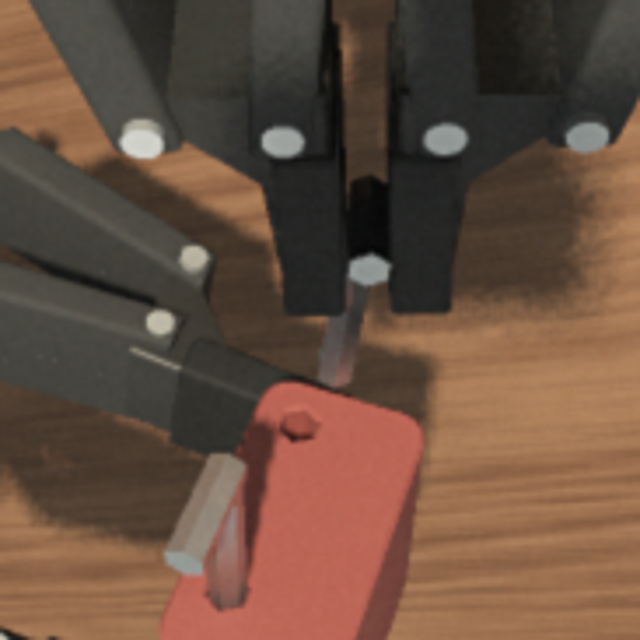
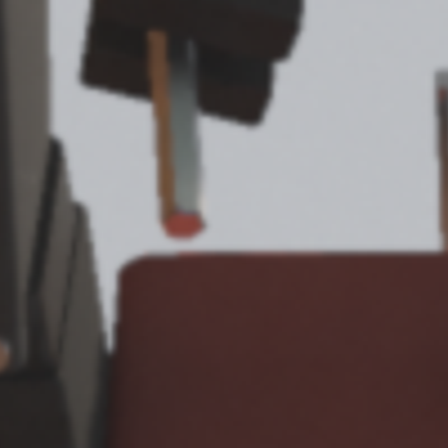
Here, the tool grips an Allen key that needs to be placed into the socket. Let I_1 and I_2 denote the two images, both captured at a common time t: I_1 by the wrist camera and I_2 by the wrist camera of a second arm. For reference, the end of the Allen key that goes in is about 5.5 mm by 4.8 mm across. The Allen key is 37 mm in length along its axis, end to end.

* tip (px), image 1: [333, 375]
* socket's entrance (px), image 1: [298, 423]
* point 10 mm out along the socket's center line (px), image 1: [299, 384]
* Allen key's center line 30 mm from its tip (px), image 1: [363, 227]
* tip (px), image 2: [183, 227]
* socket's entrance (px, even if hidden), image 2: [191, 289]
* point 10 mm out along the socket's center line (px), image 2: [195, 215]
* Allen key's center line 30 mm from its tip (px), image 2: [171, 44]
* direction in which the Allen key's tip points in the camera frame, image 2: [0.10, 0.82, -0.57]
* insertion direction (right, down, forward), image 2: [0.00, 0.87, -0.50]
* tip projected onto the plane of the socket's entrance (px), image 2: [178, 315]
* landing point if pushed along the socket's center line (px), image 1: [331, 422]
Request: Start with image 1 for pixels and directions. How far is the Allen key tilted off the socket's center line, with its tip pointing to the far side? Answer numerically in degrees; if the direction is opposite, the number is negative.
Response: -4.2
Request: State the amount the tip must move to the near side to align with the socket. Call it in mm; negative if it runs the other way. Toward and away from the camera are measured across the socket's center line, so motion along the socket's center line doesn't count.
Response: +0.3
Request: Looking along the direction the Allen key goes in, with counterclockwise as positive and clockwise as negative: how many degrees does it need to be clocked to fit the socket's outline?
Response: -18.3°
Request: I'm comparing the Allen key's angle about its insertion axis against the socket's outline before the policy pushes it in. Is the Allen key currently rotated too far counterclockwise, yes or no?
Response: Yes.
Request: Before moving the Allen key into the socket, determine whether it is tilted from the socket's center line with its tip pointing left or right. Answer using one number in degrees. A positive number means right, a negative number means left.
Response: -6.1
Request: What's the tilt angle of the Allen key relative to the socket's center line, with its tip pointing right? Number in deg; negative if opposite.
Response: -6.1
